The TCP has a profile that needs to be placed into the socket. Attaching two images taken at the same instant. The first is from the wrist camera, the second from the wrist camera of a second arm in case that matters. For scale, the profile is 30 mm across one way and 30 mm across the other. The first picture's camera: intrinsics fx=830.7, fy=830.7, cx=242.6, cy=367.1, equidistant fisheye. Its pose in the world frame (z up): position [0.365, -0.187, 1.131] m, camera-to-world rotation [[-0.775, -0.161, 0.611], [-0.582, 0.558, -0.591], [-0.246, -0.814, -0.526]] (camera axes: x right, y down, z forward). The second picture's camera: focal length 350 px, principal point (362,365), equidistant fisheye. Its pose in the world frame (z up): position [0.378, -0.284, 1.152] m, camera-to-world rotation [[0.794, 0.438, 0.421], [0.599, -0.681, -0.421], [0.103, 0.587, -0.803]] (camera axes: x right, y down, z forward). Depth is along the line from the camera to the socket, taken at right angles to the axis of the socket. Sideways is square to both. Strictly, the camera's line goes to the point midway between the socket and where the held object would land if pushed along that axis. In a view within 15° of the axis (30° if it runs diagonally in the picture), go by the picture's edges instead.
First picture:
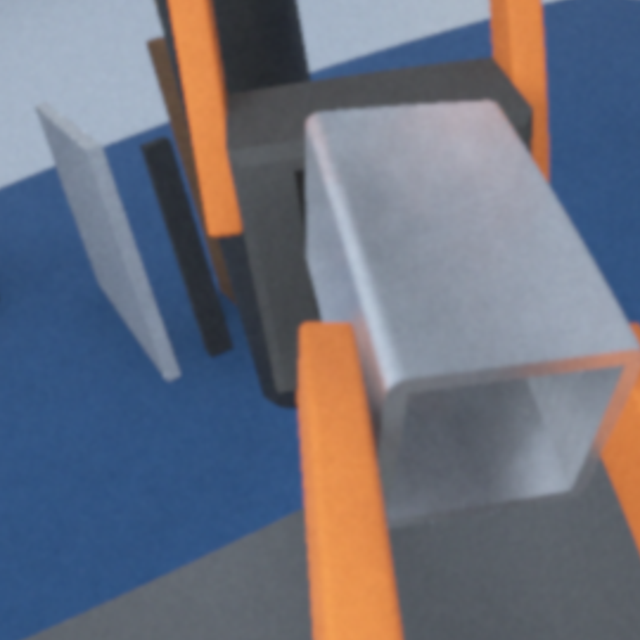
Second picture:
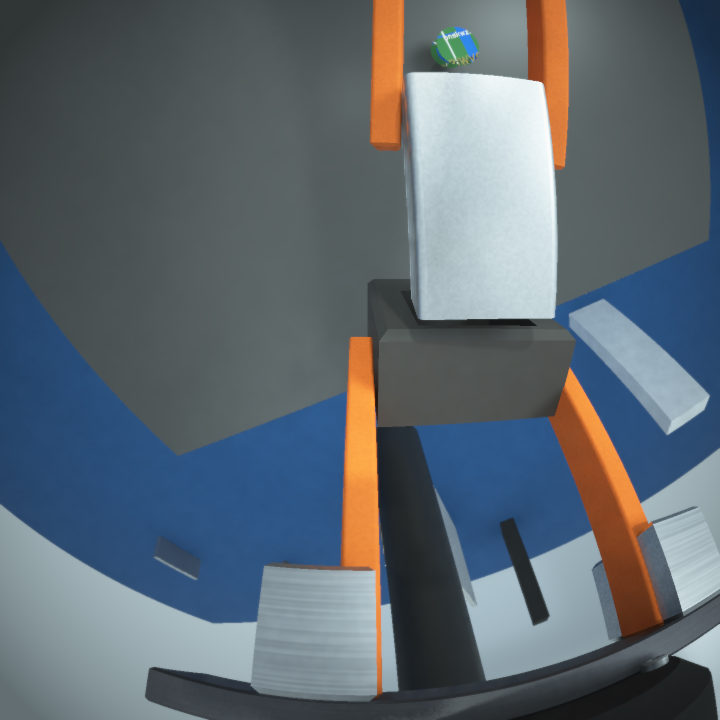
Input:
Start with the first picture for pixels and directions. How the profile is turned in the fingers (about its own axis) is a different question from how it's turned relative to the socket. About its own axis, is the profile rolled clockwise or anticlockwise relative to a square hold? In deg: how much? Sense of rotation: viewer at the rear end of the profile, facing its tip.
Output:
3 deg anticlockwise
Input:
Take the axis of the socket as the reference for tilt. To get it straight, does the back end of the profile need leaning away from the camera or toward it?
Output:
Toward the camera
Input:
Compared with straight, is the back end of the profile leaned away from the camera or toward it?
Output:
Away from the camera
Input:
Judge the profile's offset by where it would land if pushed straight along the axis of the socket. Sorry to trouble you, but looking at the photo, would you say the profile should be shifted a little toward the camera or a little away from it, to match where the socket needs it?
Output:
away
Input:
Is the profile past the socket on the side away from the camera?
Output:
No
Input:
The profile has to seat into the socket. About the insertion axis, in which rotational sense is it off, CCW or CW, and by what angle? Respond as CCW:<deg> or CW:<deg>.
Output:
CW:6
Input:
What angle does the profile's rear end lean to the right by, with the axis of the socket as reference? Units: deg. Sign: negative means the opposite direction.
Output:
1
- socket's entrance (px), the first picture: (396,235)
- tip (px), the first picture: (400,186)
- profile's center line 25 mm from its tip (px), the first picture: (444,296)
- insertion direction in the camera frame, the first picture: [-0.03, -0.67, 0.74]
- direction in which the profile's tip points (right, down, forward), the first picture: [-0.11, -0.75, 0.66]
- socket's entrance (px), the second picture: (462,305)
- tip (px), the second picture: (475,305)
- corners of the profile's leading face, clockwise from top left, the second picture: (410,296), (513,295), (558,318), (418,320)
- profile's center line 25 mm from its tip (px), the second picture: (473,200)
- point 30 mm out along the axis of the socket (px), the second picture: (469,195)
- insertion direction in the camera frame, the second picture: [0.01, 0.89, 0.45]
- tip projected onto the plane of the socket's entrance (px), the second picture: (473,319)
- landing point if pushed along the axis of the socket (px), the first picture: (395,175)
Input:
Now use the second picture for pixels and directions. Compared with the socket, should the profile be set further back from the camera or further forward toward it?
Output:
Further back
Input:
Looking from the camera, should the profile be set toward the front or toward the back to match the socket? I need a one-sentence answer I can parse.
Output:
It should be set toward the back.
